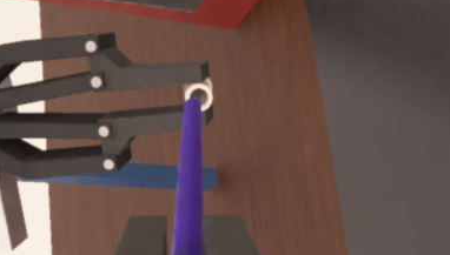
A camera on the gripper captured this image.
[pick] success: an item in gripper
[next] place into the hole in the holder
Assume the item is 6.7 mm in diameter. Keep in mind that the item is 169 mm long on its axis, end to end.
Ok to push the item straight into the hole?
No. Tilt the item's back end 4° toward the top of the picture, pivoting on its tip. Move the item 3.4 mm to the right and 0.6 mm toward the bottom of the picture. Then slide it straight in.
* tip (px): (192, 106)
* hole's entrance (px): (198, 97)
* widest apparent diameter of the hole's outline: 19 px
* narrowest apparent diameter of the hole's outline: 19 px
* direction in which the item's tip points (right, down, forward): [0.03, -0.41, 0.91]
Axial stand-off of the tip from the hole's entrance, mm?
Hard to tell when looking along the axis: roughly 9 to 40 mm. A side view would settle it.
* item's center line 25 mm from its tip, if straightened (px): (194, 117)
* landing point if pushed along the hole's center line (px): (190, 96)
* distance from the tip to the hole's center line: 3.4 mm
